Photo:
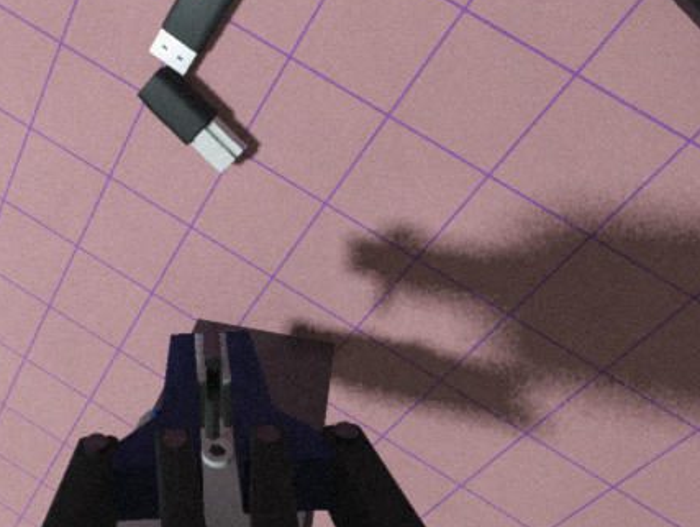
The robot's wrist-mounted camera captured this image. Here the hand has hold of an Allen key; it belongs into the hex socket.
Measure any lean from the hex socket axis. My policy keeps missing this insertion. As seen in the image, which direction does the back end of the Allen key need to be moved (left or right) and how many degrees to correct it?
Right, 2.0 degrees
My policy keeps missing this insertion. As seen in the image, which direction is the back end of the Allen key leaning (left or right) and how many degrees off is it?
Left, 2.0 degrees
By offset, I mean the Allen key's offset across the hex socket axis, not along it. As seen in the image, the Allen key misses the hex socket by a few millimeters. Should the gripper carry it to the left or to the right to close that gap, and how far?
To the right, 1.5 mm
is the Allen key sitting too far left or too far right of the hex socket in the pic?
too far left
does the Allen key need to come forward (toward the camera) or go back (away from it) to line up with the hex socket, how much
back, 4.7 mm
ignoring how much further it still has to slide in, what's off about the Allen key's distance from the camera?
it's too close
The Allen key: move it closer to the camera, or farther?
Farther
